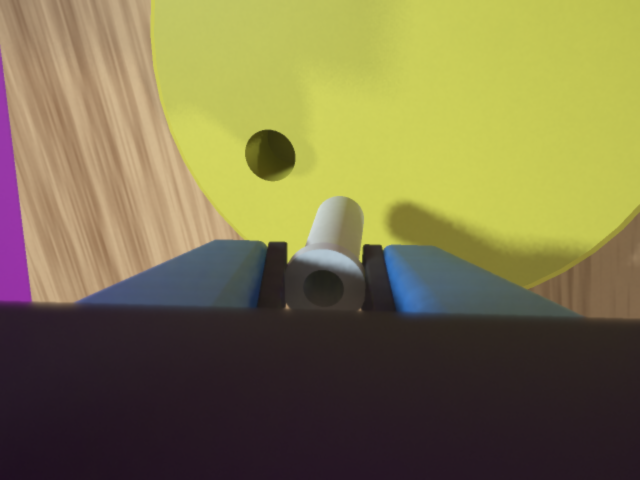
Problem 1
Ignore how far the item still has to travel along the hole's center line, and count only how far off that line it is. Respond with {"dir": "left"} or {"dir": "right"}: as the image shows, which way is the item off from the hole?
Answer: {"dir": "right"}
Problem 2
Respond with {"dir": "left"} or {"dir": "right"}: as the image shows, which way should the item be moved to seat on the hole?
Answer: {"dir": "left"}
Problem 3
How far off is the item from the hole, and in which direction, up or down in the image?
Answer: 5.4 mm down
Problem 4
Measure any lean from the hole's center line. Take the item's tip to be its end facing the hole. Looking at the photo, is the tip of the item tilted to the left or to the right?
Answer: To the left.
